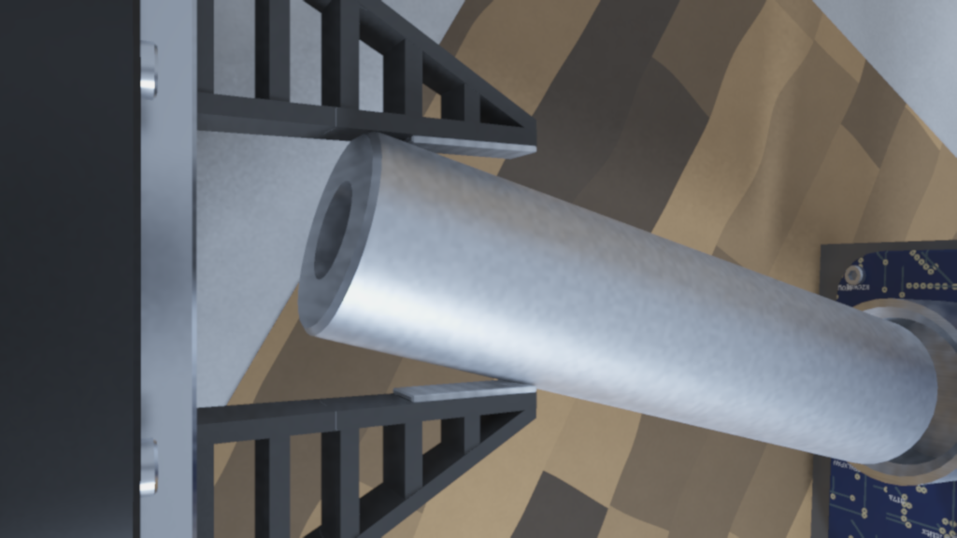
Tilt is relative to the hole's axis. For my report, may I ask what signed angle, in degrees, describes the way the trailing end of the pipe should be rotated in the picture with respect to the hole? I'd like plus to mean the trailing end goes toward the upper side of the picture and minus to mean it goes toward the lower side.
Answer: -12°

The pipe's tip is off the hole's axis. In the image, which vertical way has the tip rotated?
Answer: Down

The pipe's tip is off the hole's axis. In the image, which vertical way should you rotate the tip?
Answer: Up
